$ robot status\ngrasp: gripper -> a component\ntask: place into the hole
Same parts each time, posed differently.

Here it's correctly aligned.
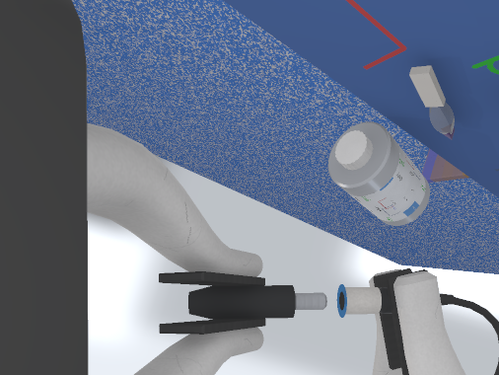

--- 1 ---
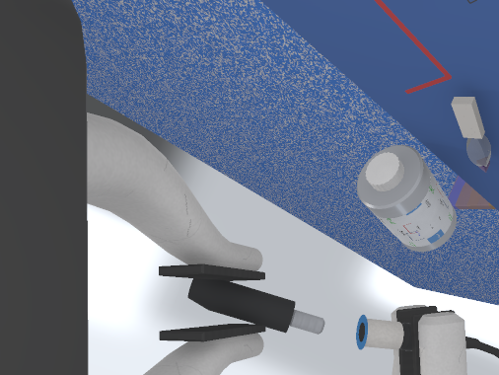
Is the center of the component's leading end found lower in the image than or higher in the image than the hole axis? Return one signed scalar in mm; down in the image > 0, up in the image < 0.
0
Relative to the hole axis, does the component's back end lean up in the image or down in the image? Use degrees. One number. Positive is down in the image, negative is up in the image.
-11
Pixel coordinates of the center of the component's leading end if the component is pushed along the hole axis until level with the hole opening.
(357, 330)
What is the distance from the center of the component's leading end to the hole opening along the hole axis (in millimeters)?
12 mm

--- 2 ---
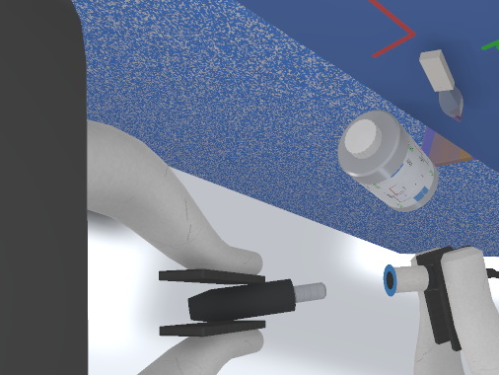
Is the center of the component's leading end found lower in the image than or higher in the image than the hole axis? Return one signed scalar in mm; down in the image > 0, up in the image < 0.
+2
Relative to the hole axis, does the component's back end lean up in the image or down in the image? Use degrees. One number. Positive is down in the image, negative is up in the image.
+4
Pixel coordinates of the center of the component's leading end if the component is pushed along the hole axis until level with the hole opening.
(393, 285)
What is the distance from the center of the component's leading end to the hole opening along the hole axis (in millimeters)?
24 mm

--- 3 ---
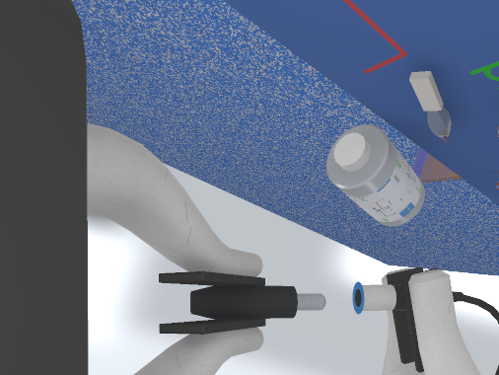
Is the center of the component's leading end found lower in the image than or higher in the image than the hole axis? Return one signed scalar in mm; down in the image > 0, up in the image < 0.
+1
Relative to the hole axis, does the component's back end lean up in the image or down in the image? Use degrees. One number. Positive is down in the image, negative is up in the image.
-1
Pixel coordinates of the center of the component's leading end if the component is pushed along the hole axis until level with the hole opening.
(359, 301)
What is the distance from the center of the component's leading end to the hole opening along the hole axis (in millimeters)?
13 mm

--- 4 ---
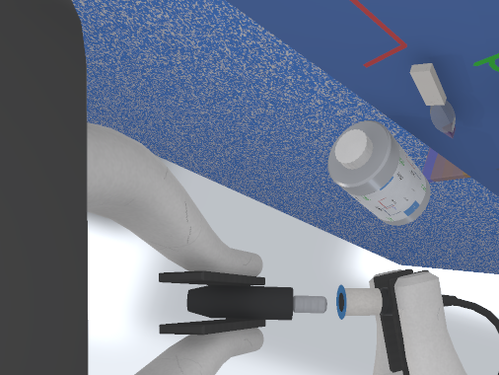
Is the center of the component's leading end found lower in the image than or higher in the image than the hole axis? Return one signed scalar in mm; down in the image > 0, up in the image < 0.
+1
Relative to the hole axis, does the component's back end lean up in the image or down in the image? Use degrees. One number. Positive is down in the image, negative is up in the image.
-3
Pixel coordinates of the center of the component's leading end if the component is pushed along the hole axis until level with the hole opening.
(340, 304)
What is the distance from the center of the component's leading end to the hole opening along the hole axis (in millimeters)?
5 mm

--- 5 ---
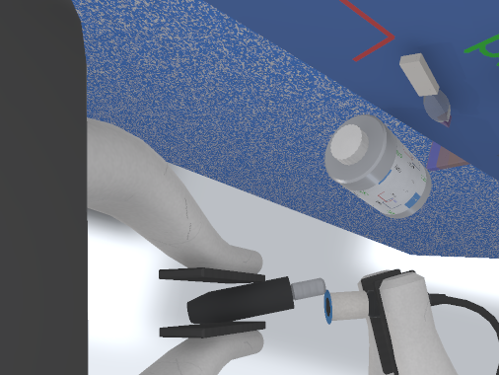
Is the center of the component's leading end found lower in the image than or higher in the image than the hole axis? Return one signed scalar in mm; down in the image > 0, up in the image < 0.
-7
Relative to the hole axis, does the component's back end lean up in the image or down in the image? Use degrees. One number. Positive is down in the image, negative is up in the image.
+8
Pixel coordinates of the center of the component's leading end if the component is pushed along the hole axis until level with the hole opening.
(326, 285)
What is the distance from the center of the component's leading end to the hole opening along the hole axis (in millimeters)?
0 mm
